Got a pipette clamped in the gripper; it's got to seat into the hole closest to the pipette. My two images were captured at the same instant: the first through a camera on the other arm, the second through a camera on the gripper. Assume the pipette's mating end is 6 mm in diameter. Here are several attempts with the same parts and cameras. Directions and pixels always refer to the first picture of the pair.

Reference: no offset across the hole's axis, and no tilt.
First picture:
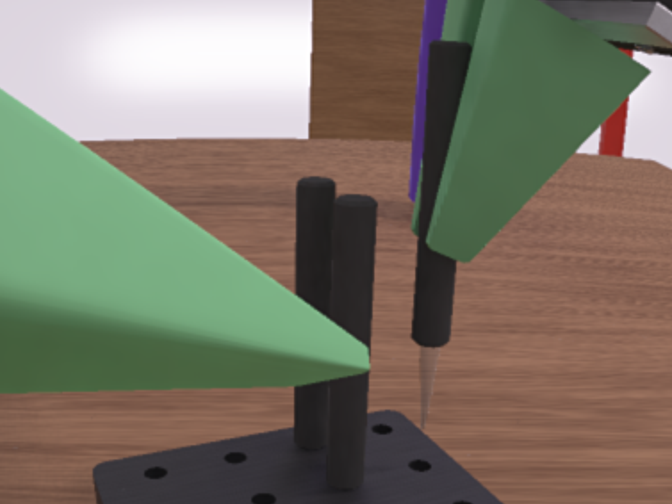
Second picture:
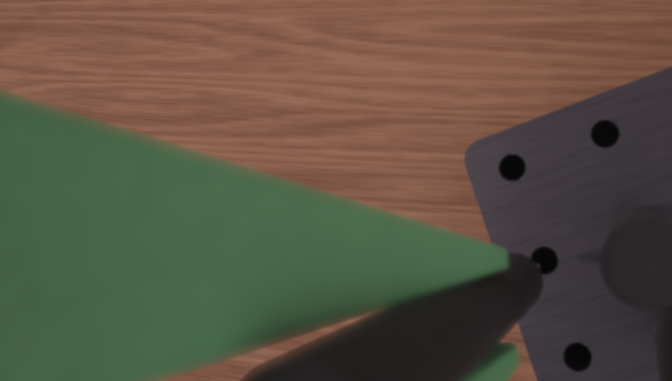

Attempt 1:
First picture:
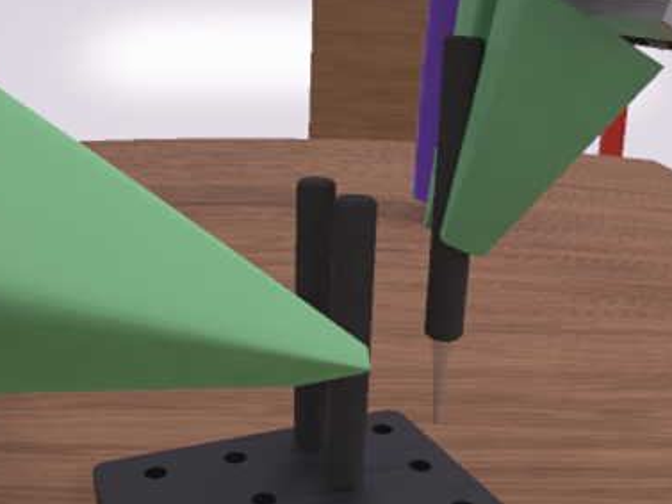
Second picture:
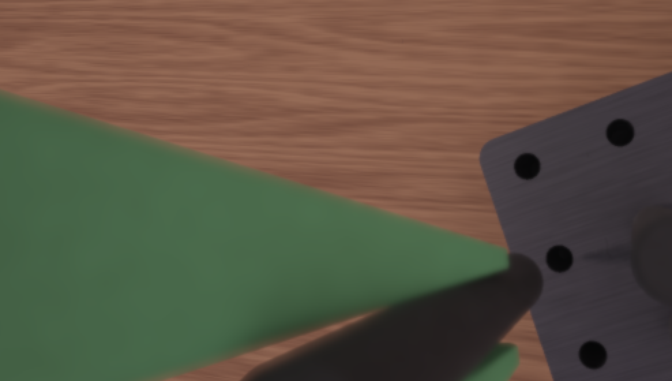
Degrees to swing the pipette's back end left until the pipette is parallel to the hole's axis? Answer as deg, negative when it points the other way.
0
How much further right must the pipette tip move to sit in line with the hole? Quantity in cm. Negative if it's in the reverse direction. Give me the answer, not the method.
-0.34
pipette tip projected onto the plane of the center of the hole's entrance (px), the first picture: [431, 464]
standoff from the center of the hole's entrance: 1.38 cm

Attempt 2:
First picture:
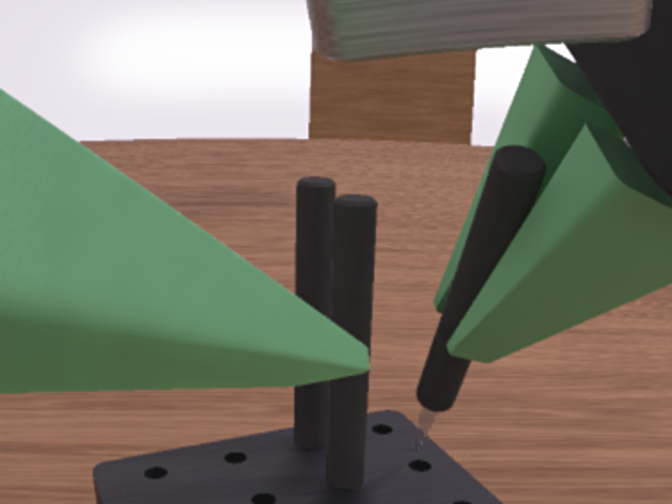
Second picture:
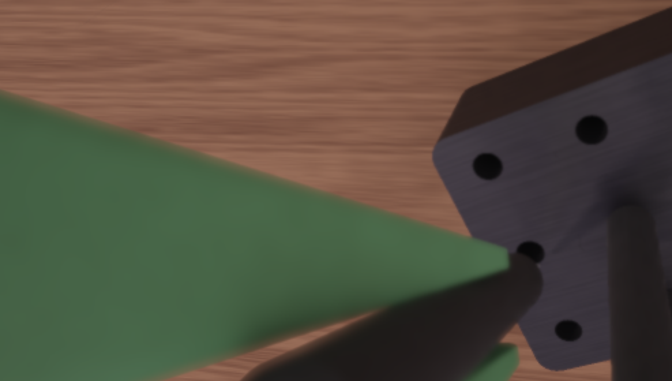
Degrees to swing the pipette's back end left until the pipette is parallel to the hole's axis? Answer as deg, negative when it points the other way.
9
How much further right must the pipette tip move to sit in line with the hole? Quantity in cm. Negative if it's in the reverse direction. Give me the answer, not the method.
0.18
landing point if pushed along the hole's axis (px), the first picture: [413, 466]
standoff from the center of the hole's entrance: 0.52 cm

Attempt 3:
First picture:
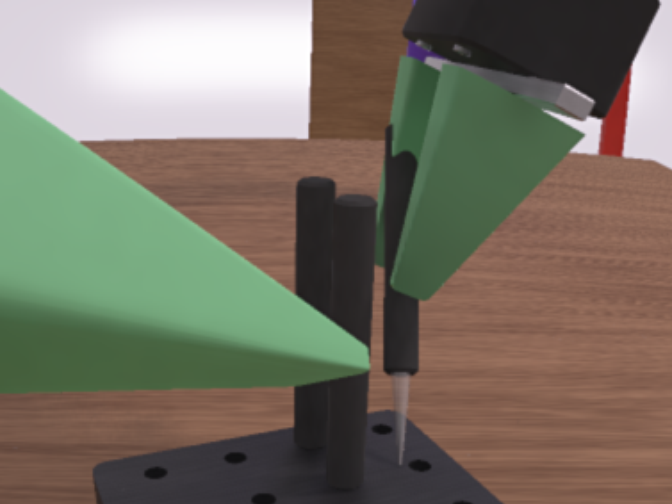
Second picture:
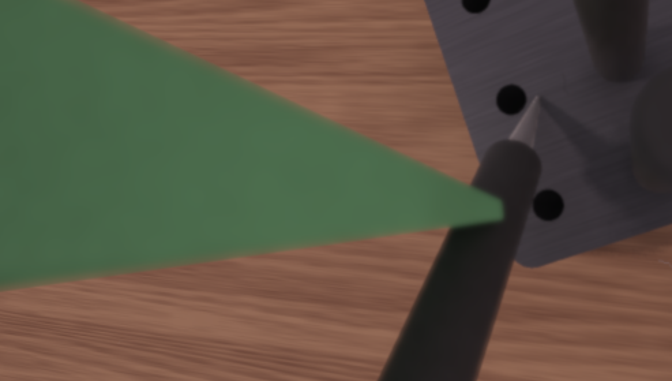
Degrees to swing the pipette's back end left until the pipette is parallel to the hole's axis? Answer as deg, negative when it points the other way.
-4
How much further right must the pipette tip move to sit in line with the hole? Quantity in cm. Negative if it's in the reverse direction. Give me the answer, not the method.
0.59
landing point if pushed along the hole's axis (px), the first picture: [399, 466]
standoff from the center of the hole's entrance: 0.05 cm

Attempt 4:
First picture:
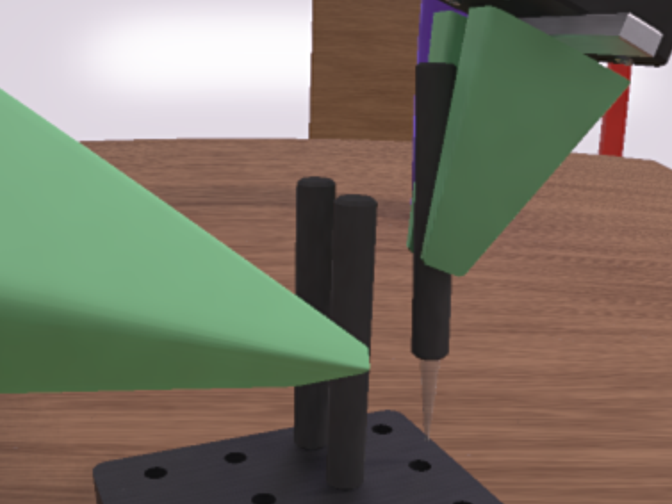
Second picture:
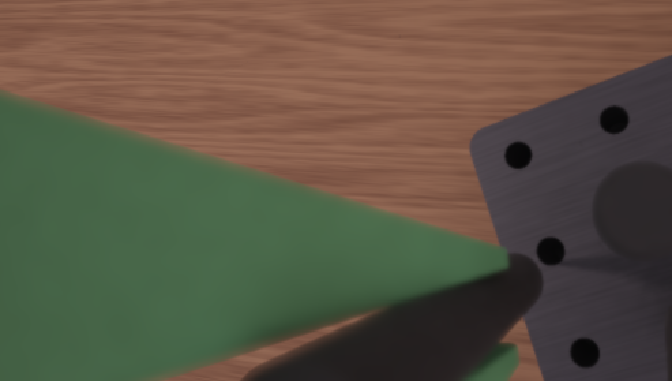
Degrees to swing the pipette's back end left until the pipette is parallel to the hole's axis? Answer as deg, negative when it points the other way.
-3
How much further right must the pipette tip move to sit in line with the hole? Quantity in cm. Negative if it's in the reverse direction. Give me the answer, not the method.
-0.13
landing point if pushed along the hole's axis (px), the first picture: [424, 460]
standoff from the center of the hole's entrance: 0.65 cm
